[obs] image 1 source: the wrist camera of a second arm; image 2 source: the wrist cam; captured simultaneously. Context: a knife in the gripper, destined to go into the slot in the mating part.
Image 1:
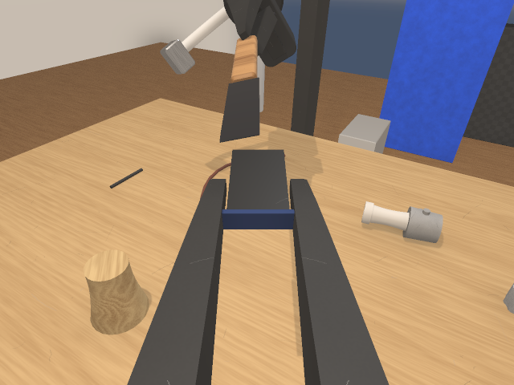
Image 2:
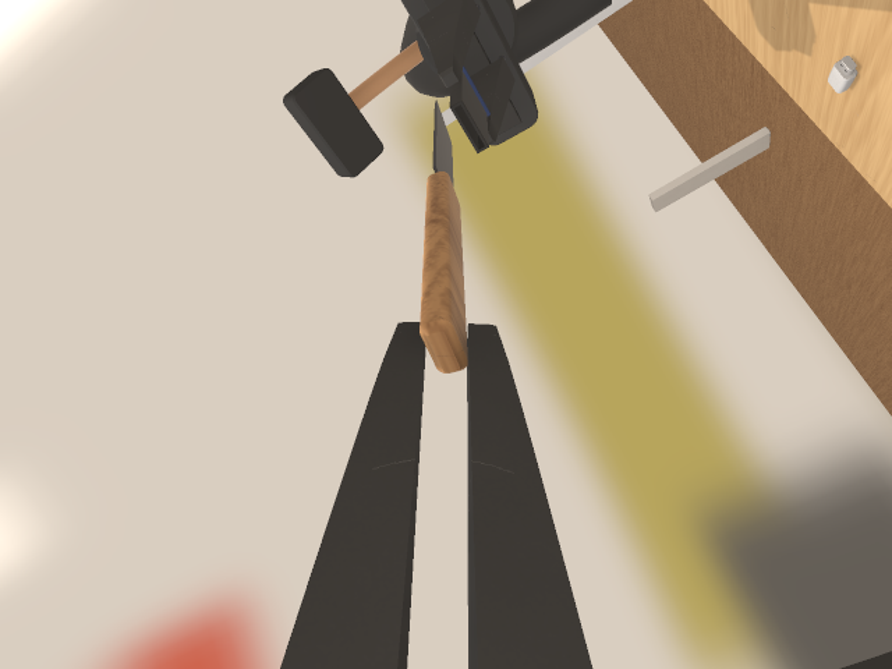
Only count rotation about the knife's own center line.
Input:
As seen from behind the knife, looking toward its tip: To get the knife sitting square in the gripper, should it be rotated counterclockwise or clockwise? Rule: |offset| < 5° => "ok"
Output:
clockwise

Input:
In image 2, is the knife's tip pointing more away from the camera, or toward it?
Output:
away
